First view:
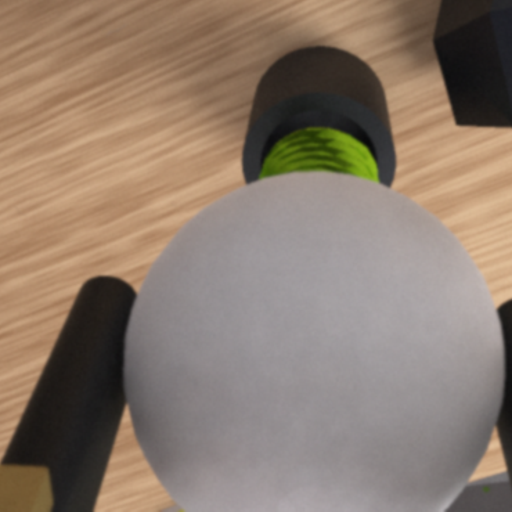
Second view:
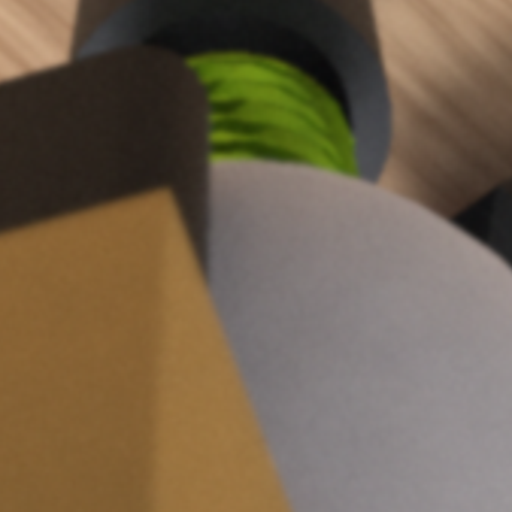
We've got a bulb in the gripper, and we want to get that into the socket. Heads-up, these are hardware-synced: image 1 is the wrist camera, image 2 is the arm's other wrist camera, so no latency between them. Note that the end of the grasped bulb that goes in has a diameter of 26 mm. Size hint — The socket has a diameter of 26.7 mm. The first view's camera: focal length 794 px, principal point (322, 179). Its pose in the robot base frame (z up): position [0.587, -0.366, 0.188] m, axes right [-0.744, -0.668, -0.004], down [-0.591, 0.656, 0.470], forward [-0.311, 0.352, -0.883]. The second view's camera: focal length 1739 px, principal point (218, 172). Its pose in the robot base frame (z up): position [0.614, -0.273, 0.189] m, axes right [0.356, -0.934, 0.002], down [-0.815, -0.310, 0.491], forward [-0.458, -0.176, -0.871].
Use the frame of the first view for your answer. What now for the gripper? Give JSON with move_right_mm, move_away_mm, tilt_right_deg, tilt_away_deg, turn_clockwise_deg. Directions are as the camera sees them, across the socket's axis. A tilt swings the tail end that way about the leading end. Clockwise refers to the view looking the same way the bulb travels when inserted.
{"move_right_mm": -0.1, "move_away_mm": 0.3, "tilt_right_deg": 0, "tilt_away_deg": 0, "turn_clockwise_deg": 0}
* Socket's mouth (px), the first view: (318, 164)
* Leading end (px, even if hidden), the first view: (318, 178)
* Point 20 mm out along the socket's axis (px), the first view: (318, 208)
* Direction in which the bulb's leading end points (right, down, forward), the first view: [0.01, -0.47, 0.88]
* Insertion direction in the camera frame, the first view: [0.00, -0.47, 0.88]
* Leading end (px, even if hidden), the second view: (229, 160)
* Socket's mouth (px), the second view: (226, 128)
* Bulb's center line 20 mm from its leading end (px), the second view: (231, 264)
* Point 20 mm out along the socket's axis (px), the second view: (227, 226)
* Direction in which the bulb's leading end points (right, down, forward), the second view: [0.00, -0.49, 0.87]
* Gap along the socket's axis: 7.0 mm
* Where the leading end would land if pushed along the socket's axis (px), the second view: (228, 128)
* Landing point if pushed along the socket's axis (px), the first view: (319, 163)
